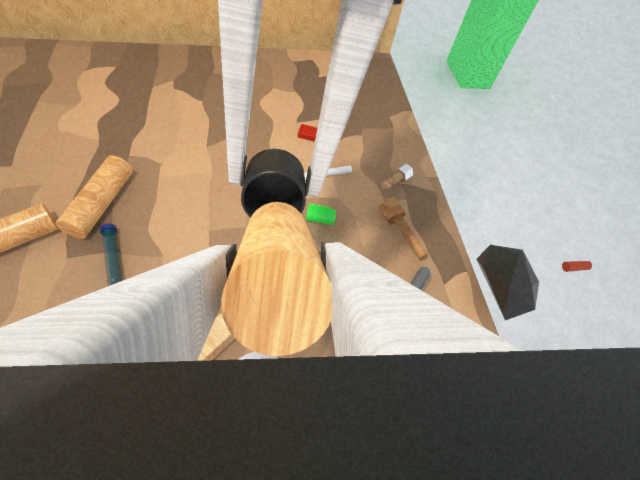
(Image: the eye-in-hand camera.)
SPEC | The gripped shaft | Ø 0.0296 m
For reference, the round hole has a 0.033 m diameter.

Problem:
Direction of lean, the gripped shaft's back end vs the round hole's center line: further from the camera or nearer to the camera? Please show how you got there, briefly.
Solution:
Tip at (277, 231)
50 mm back along its center line: (277, 258)
If it were straight, that would be at (273, 305)
The difference has a component of 39.1 px nearer to the camera
At about 1.88 px/mm, that's 39.1 / 1.88 = 20.8 mm
Its back end leans asin(20.8 / 50) = 25° that way, so its tip points further from the camera
Answer: nearer
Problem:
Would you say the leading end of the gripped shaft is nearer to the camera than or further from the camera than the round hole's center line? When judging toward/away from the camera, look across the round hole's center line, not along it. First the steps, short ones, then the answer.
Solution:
Tip at (277, 231), round hole at (273, 200)
Gap along the axis ≈ 26.8 mm
Pushed straight in, it lands at (279, 203)
Its miss has a component of 2.0 px further from the camera
Scale that way ≈ 1.54 px/mm
Offset = 2.0 / 1.54 = 1.3 mm
Answer: further
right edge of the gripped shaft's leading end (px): (306, 233)
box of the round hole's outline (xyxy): [243, 174, 303, 225]
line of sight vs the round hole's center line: 32°
